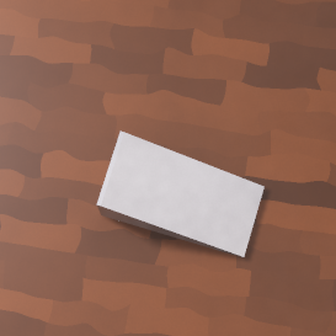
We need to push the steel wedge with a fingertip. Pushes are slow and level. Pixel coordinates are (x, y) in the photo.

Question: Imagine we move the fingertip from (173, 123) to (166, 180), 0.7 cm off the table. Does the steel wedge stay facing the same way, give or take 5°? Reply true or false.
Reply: true
